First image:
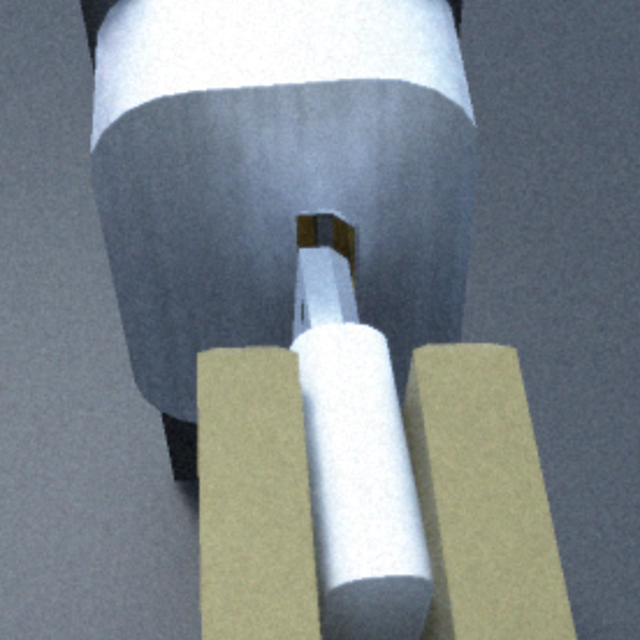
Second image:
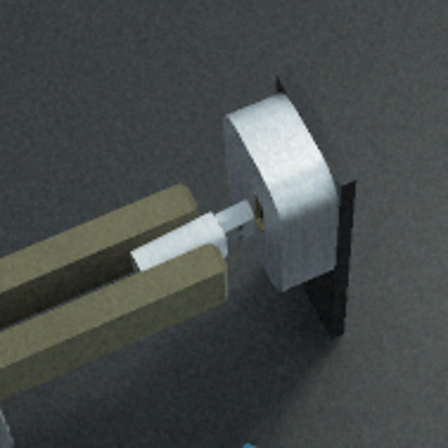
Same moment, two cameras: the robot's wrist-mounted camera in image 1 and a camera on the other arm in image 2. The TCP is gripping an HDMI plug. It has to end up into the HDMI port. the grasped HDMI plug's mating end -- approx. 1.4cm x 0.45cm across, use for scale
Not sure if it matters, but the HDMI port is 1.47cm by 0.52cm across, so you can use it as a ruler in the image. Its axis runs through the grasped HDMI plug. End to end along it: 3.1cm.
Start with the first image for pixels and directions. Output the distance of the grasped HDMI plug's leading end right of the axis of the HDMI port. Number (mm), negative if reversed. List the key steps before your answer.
Leading end at (319, 291), HDMI port at (326, 263)
Gap along the axis ≈ 1.8 mm
Pushed straight in, it lands at (318, 275)
Its miss has a component of 9.5 px left
Scale that way ≈ 10.8 px/mm
Offset = 9.5 / 10.8 = 0.9 mm
Answer: -0.9

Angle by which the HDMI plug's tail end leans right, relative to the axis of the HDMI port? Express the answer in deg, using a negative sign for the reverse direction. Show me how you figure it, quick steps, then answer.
Leading end at (319, 291)
30 mm back along its center line: (372, 605)
If it were straight, that would be at (349, 604)
The difference has a component of 22.8 px right
At about 12.97 px/mm, that's 22.8 / 12.97 = 1.8 mm
Its tail end leans asin(1.8 / 30) = 3° that way, so its leading end points left
Answer: 3

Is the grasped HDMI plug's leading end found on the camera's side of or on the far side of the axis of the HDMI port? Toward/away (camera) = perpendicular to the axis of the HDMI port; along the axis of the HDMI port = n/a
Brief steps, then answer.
The first image: leading end at (319, 291), HDMI port at (326, 263)
The second image: leading end at (251, 217), HDMI port at (259, 214)
Let g be the gap along the axis, d the offset away from the first image's camera, and s the offset to the right in the first image
s ≈ -0.9 mm
In the first image it looks 2.5 mm out along the axis: 0.8 g + 0.61 d = 2.5
In the second image it looks 2.2 mm out along the axis: 0.98 g + 0.16 d - 0.09 s = 2.2
Solving: g = 1.9 mm, d = 1.6 mm
Answer: Far side

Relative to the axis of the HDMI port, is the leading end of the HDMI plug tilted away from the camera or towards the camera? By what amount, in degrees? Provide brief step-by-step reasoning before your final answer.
If it were straight, the HDMI plug would be seen about 54° from end-on
It's seen about 55° from end-on
Its tail end leans 55 - 54 = 1° away from the camera, so its leading end points towards the camera
Answer: Towards, 1 degree
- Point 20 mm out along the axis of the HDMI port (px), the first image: (345, 456)
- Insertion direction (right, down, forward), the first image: [0.00, -0.73, 0.68]
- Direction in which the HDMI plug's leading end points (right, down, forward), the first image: [-0.06, -0.74, 0.67]
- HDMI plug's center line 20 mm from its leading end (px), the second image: (180, 253)
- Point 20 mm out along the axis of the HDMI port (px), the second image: (185, 246)
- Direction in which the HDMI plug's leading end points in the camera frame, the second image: [0.87, -0.45, 0.21]
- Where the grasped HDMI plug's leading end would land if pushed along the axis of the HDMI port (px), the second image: (258, 215)

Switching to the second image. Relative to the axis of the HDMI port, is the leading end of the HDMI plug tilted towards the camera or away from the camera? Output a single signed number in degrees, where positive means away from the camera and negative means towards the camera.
1
